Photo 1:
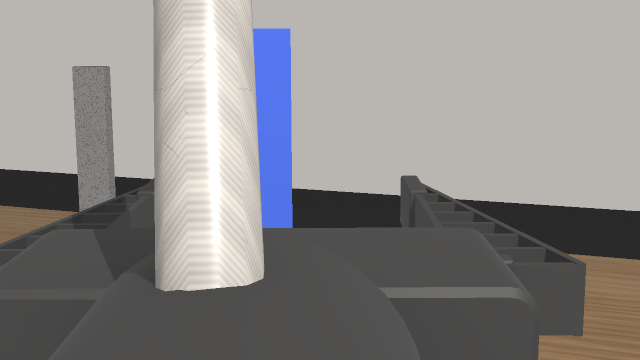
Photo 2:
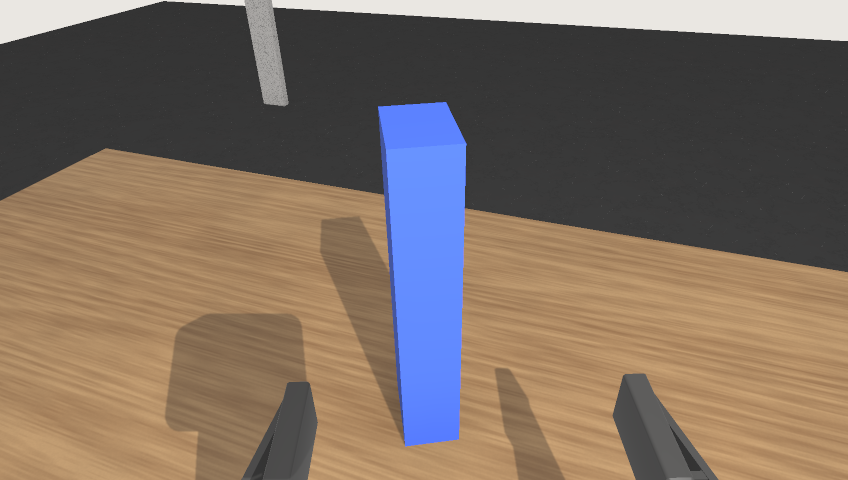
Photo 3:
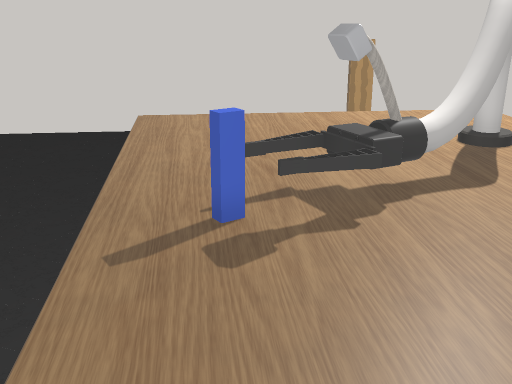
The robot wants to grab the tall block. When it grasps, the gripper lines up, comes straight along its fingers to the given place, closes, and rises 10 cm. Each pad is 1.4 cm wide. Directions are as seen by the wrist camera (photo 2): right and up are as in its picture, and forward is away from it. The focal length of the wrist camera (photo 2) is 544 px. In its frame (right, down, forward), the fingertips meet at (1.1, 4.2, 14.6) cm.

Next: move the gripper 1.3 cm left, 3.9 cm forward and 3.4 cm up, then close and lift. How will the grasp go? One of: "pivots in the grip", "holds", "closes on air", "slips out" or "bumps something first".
holds
